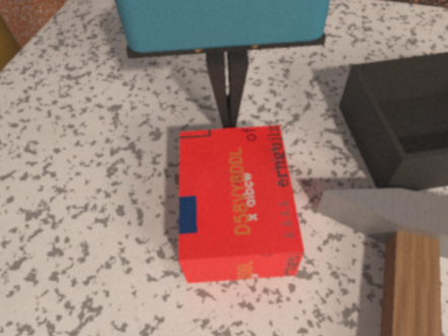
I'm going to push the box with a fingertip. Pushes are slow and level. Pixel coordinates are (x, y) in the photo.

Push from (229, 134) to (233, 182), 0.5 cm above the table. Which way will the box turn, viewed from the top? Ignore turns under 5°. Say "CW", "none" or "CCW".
none

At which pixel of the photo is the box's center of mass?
(235, 201)

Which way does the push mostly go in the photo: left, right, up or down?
down
